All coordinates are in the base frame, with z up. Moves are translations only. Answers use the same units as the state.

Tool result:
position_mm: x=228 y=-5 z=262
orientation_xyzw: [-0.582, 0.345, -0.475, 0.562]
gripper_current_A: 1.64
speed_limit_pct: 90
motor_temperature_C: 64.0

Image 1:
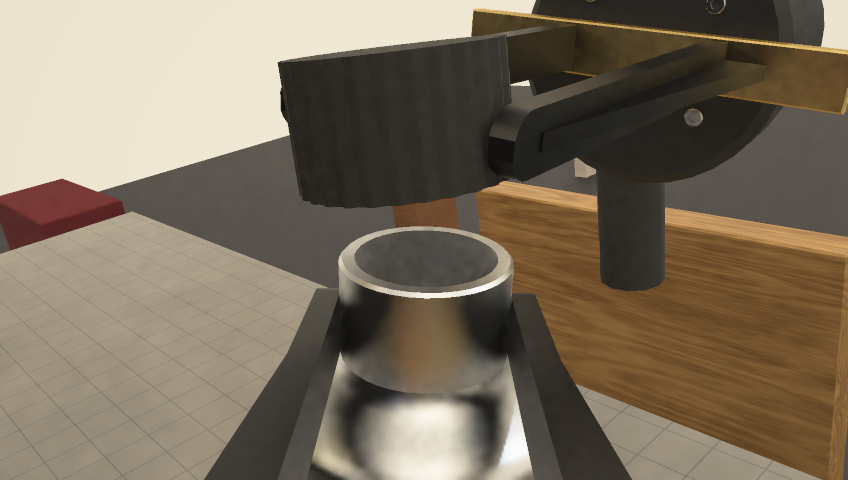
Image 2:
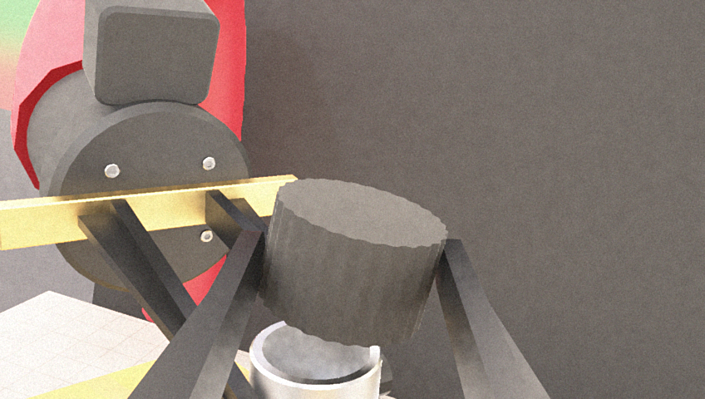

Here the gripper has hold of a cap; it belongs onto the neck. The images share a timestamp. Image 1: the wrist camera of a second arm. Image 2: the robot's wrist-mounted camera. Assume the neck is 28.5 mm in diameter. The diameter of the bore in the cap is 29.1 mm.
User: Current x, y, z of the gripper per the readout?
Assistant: x=228 y=-5 z=262
